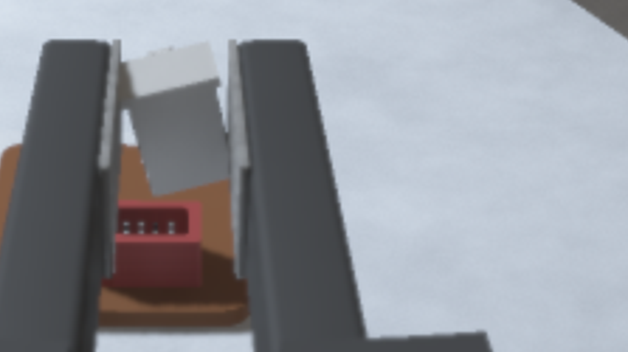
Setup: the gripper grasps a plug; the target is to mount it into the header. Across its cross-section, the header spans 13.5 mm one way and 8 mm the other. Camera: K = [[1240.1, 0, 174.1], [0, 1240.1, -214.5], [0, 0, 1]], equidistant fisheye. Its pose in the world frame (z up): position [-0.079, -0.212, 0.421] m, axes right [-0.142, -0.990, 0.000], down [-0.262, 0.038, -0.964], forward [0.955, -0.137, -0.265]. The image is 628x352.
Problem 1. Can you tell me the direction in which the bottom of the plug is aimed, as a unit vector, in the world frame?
[0.22, -0.21, -0.95]
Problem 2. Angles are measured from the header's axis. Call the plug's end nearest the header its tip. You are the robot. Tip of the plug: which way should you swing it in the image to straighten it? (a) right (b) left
b
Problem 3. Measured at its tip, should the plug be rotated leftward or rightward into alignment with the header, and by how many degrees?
Leftward, 10°
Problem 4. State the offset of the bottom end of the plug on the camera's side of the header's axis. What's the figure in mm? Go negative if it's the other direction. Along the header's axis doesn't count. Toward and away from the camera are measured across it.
10.5
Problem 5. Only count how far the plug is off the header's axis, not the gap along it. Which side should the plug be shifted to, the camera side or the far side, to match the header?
The far side, 10.5 mm.
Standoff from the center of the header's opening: 16.9 mm
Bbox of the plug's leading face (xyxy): [145, 144, 236, 198]
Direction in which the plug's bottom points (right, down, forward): [0.18, 0.85, 0.49]
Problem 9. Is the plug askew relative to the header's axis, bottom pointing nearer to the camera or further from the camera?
Further
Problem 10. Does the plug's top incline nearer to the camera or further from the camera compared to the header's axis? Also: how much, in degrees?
Nearer, 15°
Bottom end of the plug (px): [190, 171]
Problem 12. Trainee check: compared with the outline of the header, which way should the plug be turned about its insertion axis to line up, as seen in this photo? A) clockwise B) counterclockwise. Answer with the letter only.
A
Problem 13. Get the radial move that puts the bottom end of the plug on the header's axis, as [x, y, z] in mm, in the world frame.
[11.3, 5.2, 0.0]
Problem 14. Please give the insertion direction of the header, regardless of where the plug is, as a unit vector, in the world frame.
[0.00, 0.00, -1.00]
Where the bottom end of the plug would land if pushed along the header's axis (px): [189, 257]
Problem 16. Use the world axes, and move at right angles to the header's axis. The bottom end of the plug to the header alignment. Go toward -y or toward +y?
+y
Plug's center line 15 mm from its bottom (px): [173, 103]
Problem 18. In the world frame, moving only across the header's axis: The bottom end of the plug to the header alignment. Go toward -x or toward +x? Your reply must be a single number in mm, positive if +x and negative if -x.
11.3
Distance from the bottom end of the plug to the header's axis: 12.5 mm
